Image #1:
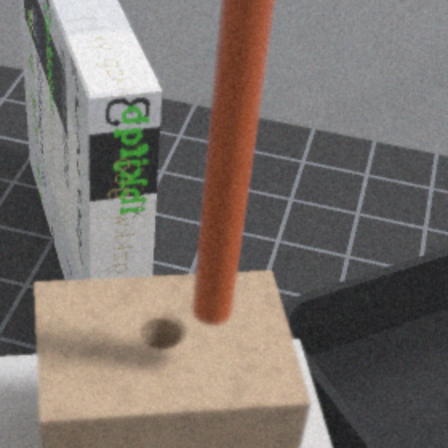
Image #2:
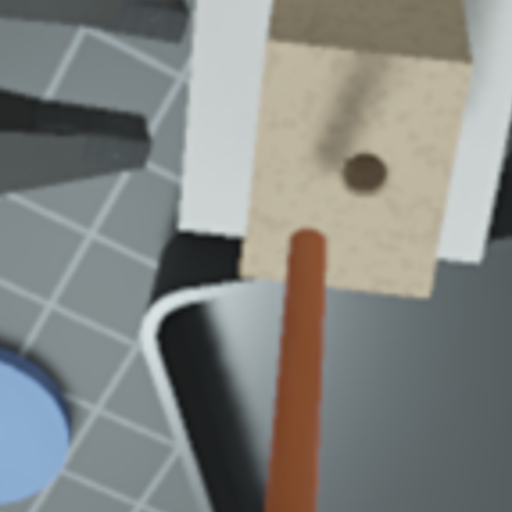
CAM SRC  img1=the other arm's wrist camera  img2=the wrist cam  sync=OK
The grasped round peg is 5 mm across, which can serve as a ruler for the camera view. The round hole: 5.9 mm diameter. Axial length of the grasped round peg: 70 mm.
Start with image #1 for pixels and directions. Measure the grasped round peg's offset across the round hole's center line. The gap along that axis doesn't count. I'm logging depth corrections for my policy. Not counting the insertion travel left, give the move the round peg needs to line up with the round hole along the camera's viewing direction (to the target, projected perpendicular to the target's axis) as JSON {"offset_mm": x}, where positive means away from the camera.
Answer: {"offset_mm": 5.3}
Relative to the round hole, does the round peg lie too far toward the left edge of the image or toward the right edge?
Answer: It lies too far toward the right edge.
